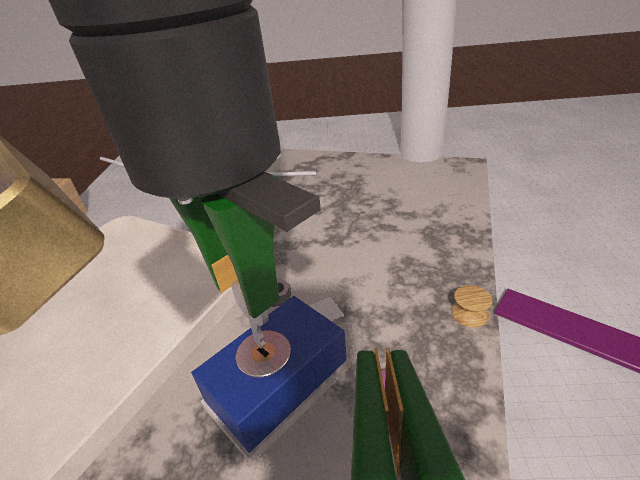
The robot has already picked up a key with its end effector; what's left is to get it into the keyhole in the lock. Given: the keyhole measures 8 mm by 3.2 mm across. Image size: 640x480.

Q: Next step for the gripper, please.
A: It's lined up and straight, so slide it straight in.
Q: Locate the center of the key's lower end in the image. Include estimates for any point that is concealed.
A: (261, 346)
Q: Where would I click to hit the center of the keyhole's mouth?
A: (263, 351)
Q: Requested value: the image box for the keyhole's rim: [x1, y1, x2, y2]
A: [256, 346, 269, 357]
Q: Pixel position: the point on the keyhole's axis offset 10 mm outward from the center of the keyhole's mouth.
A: (260, 340)
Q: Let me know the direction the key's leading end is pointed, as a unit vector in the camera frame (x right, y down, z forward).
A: [0.08, 0.80, 0.60]
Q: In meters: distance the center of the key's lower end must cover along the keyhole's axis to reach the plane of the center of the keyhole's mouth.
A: 0.0049 m
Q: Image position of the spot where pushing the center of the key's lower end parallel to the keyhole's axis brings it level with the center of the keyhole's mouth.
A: (263, 351)
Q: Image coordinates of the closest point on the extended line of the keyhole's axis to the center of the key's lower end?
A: (261, 346)
